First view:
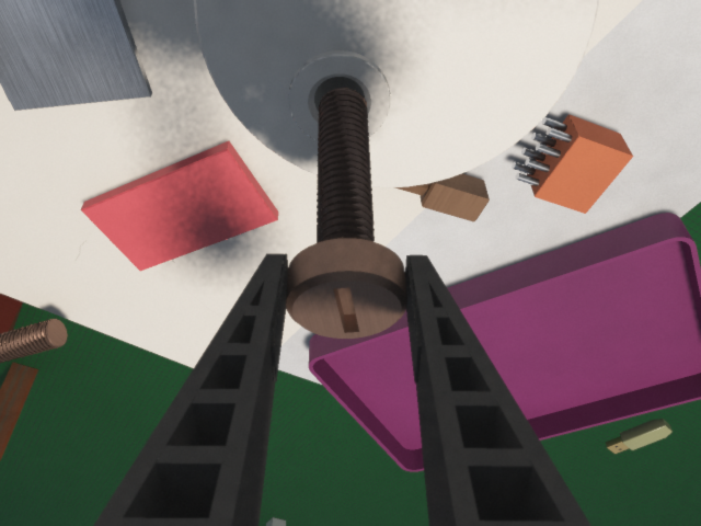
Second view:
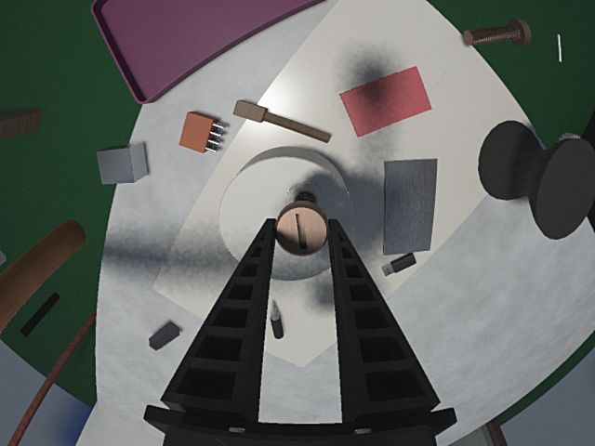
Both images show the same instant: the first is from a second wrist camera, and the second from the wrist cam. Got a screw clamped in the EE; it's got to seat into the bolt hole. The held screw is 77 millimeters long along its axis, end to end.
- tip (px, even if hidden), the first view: [342, 106]
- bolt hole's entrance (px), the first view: [339, 103]
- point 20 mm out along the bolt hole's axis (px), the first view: [339, 137]
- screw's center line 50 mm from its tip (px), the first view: [345, 227]
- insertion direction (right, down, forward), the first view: [-0.01, -0.69, 0.72]
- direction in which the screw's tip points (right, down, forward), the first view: [-0.02, -0.81, 0.59]
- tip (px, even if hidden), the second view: [304, 203]
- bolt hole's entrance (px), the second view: [305, 202]
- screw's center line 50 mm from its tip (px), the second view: [302, 219]
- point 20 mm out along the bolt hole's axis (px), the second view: [305, 211]
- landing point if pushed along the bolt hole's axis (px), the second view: [304, 202]
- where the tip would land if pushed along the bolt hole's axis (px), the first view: [342, 103]
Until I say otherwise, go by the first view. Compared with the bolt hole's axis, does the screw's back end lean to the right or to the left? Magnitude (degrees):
right, 1°
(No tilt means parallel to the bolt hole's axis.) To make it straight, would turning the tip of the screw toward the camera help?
No
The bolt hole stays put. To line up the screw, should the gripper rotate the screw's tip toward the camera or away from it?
Rotate the tip 10° away from the camera.
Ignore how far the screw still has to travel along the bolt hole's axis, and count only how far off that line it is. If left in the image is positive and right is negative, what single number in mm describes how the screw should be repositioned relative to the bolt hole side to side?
+1 mm
